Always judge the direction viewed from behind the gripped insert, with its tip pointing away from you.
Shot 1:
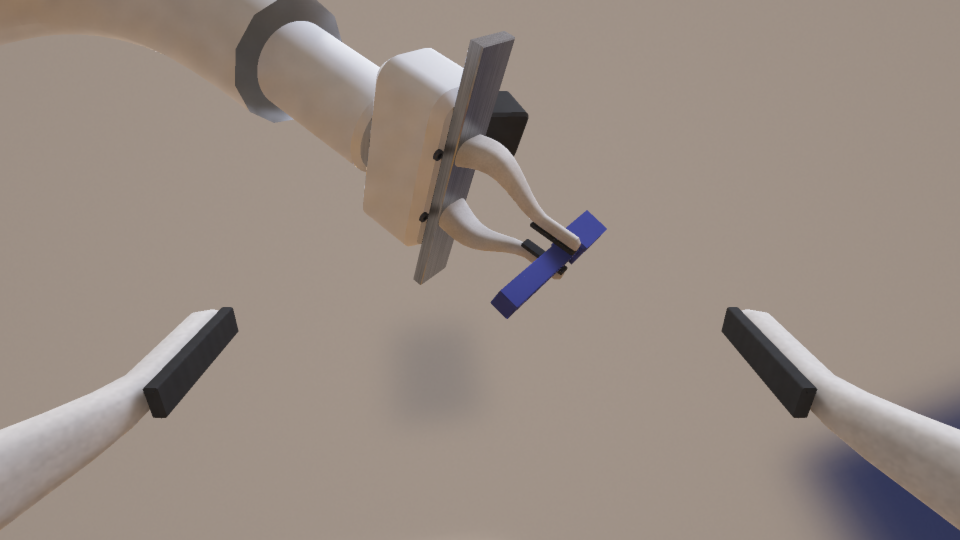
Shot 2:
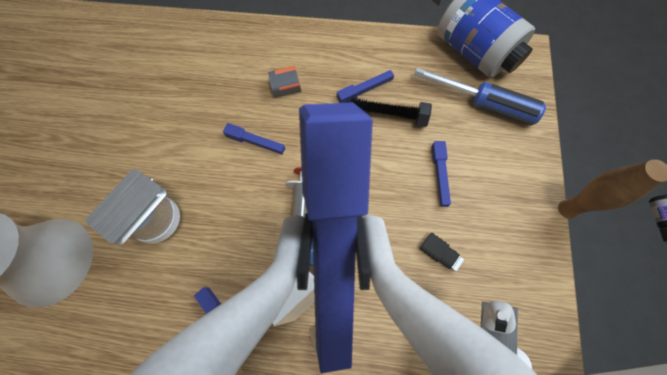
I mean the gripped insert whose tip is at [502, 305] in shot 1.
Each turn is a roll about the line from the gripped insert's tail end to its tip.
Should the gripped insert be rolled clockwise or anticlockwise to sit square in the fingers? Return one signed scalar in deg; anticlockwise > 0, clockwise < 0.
-11
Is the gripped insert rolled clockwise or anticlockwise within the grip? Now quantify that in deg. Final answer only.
anticlockwise, 11°
